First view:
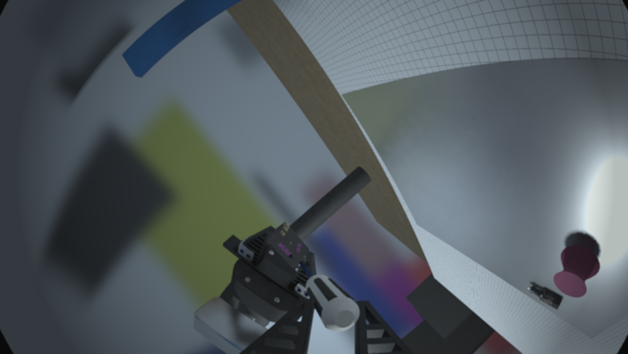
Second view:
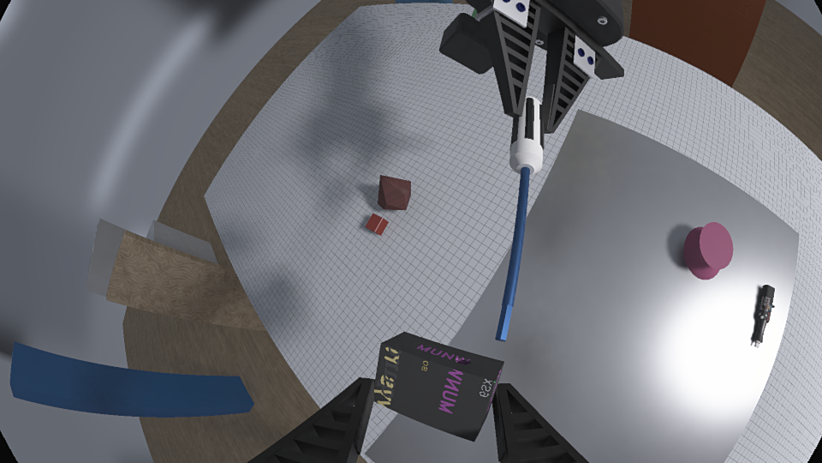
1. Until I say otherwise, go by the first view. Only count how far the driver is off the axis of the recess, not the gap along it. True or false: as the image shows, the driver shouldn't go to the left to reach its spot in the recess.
False

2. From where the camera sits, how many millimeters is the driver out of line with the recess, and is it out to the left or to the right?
9.6 mm, to the right

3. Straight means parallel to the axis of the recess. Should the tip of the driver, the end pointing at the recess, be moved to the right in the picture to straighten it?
Yes

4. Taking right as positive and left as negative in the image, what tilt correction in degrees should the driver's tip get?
9°

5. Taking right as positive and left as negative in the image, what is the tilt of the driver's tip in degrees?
-9°

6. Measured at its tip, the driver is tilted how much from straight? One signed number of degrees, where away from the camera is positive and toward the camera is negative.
+26°

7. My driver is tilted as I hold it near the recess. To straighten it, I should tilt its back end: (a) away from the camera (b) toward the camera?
a

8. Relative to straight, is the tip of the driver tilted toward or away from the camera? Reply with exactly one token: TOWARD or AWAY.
AWAY
